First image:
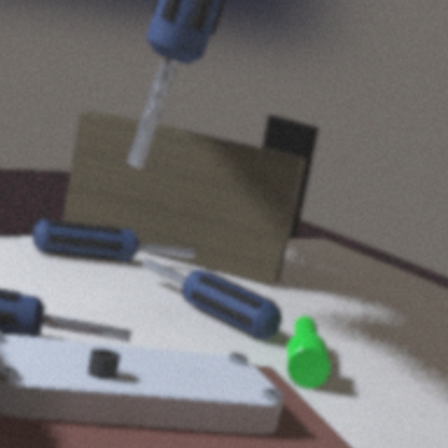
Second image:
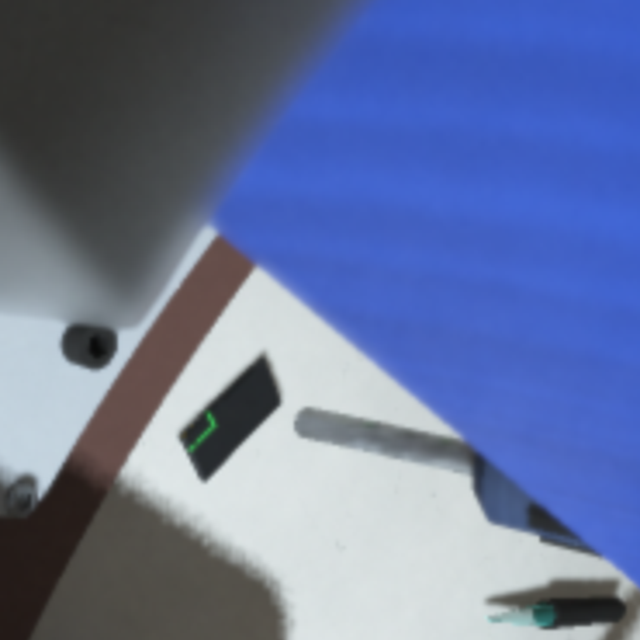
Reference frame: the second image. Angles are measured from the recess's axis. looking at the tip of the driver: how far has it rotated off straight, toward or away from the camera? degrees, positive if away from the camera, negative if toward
-9°
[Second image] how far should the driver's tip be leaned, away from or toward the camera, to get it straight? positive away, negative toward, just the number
+9°
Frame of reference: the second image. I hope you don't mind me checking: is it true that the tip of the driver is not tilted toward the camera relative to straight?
No
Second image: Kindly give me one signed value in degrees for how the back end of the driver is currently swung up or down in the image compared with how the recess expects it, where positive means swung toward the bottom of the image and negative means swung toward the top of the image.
-5°
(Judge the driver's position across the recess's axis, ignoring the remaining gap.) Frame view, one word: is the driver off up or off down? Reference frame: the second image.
down
